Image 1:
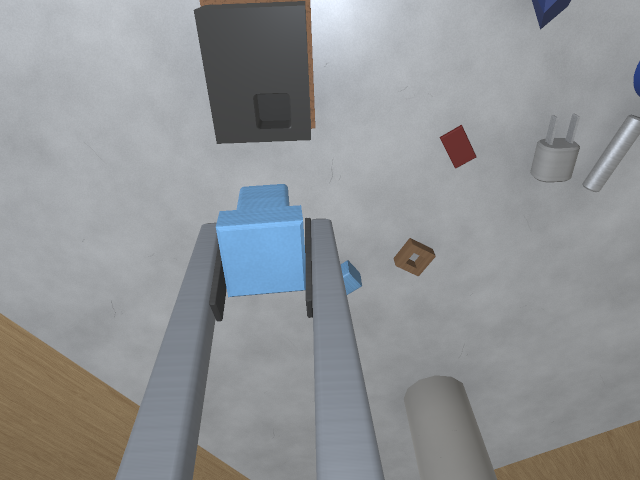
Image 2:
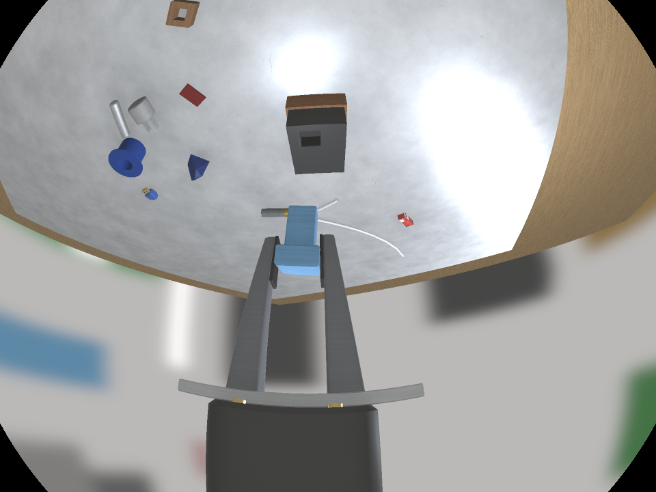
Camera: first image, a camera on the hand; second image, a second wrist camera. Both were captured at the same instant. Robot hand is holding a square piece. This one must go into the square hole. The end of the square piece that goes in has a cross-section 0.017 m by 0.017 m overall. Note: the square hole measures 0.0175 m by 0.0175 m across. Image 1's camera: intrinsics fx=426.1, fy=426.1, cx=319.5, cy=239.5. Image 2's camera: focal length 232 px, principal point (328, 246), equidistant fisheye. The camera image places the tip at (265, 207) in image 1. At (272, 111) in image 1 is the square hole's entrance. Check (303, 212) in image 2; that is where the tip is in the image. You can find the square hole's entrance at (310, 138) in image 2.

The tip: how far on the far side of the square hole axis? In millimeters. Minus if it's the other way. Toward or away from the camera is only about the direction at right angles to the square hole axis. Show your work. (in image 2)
Image 2: tip at (303, 212), square hole at (310, 138)
Image 1: tip at (265, 207), square hole at (272, 111)
Let g be the gap along the axis, d the offset away from image 2's camera, and s the offset to the right in image 2
s ≈ -3.4 mm
In image 2 it looks 44.9 mm out along the axis: 0.65 g + 0.76 d + 0.01 s = 44.9
In image 1 it looks 32.6 mm out along the axis: 0.29 g - 0.93 d + 0.21 s = 32.6
Solving: g = 81.4 mm, d = -10.5 mm
Answer: -10.5

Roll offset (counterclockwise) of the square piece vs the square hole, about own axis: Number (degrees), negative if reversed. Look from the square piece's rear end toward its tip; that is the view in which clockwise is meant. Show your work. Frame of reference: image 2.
Across its tip, its midline runs from (290, 211) to (317, 212)
Matched to the square hole, that would run from (290, 211) to (317, 212)
So it's rolled about 0°
Answer: 0

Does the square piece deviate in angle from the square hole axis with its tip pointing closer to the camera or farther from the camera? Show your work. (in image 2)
If it were straight, the square piece would be seen about 59° from end-on
It's seen about 63° from end-on
Its rear end leans 63 - 59 = 4° farther from the camera, so its tip points closer to the camera
Answer: closer

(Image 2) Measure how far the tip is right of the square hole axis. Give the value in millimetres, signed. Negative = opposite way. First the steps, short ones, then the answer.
Tip at (303, 212), square hole at (310, 138)
Gap along the axis ≈ 80.8 mm
Pushed straight in, it lands at (306, 129)
Its miss has a component of 4.0 px left
Scale that way ≈ 1.19 px/mm
Offset = 4.0 / 1.19 = 3.4 mm
Answer: -3.4
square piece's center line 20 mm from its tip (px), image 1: (265, 233)
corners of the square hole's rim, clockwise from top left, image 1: (253, 94), (288, 93), (291, 128), (257, 129)
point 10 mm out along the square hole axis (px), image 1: (271, 118)
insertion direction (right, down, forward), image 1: [-0.02, -0.55, 0.84]
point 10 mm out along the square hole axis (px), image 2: (309, 146)
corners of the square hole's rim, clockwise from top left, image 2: (298, 131), (319, 130), (320, 145), (300, 146)
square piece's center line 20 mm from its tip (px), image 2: (301, 242)
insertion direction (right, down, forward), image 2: [-0.04, -0.92, 0.39]
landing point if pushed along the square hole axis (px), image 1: (279, 131)
